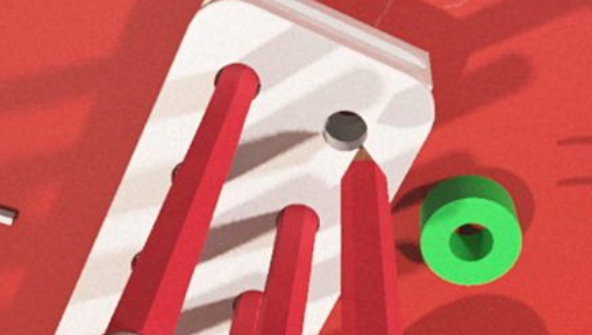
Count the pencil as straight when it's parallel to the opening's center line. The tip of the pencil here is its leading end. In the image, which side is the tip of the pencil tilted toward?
Left

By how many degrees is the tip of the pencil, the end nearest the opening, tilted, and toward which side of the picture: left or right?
3° to the left

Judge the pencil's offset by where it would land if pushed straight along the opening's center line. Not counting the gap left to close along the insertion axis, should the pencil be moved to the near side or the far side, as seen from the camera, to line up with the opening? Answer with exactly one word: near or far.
far

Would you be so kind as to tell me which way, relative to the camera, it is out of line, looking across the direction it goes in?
Toward the camera

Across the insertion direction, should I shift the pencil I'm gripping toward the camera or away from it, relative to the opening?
I should shift it away from the camera.

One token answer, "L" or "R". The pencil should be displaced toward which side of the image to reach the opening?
L
